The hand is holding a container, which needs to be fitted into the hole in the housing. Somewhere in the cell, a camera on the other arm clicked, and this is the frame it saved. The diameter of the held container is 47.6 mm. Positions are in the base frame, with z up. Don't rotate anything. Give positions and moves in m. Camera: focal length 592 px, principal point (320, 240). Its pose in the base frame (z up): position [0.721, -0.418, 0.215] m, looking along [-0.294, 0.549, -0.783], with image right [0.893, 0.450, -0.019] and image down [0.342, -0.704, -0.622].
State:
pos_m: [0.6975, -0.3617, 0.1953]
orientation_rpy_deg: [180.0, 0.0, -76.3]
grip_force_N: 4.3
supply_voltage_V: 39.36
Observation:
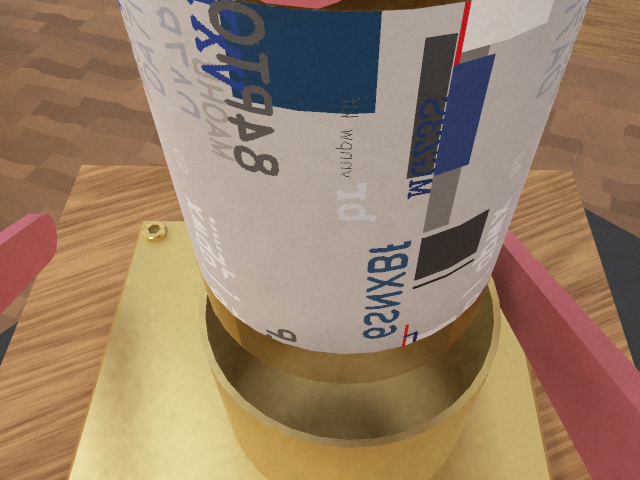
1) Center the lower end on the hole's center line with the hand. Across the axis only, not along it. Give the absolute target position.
[0.6985, -0.3616, 0.1953]
